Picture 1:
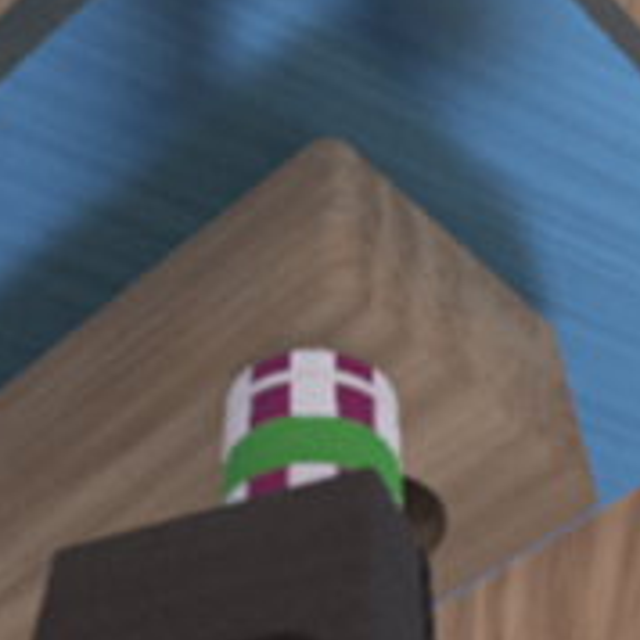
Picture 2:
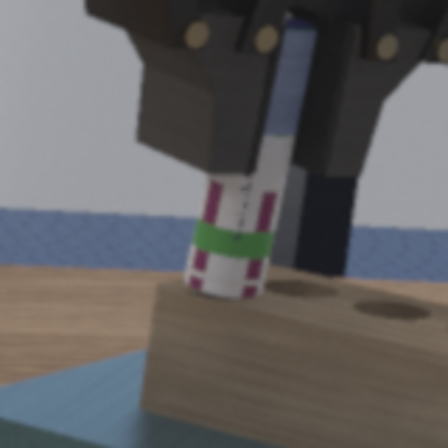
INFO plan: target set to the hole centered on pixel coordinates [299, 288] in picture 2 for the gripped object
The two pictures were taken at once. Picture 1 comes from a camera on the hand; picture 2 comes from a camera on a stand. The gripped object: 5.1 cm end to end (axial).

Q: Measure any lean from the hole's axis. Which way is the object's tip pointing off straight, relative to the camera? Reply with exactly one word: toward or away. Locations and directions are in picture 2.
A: away
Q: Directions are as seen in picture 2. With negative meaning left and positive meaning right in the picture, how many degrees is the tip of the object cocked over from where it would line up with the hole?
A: -3.8°
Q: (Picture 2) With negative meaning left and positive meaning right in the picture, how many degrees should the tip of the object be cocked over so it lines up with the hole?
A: 3.8°
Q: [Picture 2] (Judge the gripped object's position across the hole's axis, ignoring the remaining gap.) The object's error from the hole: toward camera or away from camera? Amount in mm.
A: Toward camera, 9.3 mm.
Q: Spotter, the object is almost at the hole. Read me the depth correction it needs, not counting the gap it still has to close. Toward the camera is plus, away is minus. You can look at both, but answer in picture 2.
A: -9.3 mm
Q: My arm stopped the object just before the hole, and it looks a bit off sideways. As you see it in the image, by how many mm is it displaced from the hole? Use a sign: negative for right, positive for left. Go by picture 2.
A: +14.0 mm
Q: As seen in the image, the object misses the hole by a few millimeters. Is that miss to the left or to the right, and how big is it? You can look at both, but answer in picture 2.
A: To the left, 14.0 mm
